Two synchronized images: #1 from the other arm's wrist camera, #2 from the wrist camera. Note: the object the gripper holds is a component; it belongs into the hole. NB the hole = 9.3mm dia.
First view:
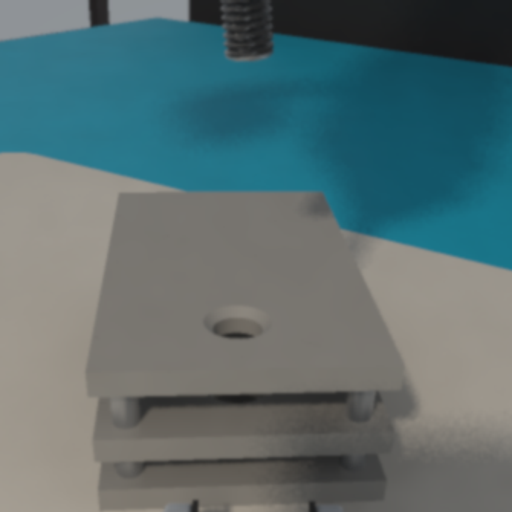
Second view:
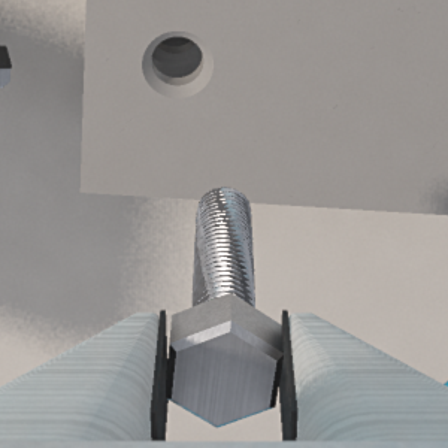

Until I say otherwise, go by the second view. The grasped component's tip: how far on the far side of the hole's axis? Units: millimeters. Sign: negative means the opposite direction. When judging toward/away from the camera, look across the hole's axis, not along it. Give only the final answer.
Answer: 2.4
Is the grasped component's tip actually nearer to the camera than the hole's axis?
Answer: No
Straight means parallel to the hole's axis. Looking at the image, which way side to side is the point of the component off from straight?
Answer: Right
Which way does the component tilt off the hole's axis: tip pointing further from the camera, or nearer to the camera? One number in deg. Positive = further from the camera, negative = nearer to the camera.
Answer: 7.0
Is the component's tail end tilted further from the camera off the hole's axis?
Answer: No
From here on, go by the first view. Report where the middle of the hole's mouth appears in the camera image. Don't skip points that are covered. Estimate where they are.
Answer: [237, 321]
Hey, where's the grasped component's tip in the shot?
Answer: [249, 54]
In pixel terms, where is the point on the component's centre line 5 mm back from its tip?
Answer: [247, 21]
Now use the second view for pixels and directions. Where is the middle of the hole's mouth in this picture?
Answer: [177, 65]
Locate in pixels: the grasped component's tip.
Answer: [223, 210]
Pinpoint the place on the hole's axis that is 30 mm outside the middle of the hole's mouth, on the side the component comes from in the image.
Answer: [183, 148]
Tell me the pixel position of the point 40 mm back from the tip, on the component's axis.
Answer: [223, 365]
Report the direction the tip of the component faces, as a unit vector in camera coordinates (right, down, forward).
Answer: [0.00, -0.53, 0.85]
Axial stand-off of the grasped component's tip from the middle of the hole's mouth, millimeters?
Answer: 45.2 mm
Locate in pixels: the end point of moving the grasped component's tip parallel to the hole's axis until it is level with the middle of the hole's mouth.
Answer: [207, 75]
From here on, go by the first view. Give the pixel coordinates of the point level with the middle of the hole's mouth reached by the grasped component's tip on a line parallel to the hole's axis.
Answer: [243, 307]
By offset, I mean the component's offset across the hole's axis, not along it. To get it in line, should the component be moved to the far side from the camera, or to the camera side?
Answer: To the camera side, 5.4 mm.
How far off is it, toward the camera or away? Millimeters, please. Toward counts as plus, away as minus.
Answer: -5.4 mm
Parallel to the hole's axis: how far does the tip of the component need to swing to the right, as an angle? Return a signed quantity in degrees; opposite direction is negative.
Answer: -5.8
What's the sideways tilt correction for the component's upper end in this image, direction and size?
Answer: Right, 5.8°
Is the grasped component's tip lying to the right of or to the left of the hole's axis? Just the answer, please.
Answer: Right
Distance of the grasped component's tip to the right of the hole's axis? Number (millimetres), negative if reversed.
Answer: 1.0
